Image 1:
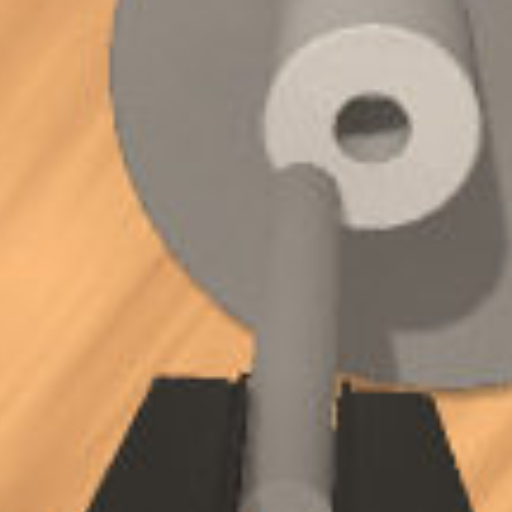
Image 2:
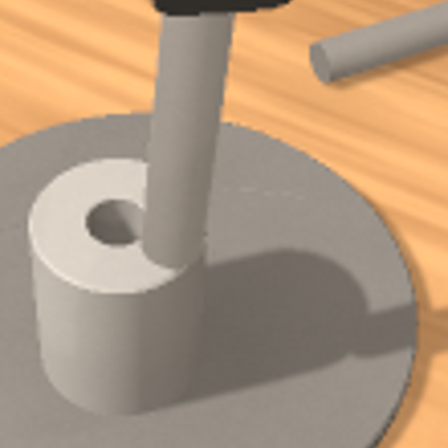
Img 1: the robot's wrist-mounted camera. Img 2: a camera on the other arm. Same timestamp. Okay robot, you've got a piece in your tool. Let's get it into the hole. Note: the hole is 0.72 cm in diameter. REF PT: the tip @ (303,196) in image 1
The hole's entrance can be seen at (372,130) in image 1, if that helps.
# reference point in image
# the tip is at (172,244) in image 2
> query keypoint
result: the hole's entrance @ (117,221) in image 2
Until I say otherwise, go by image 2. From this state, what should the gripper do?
Tilt the piece's back end 3 deg left, pivoting on its tip. Move the piece 6.2 mm left and 5.8 mm farther from the camera. Then slide it straight in.
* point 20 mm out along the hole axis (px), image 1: (371,216)
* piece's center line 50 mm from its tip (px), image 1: (286,492)
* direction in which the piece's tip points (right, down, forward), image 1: [0.04, -0.42, 0.91]
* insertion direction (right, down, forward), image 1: [0.04, -0.36, 0.93]
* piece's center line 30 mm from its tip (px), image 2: (195,44)
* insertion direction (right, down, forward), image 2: [-0.07, 0.80, 0.59]
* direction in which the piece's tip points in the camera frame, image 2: [-0.13, 0.80, 0.58]
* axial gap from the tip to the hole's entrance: 2.8 mm
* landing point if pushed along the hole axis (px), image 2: (171,260)
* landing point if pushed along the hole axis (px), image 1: (304,184)
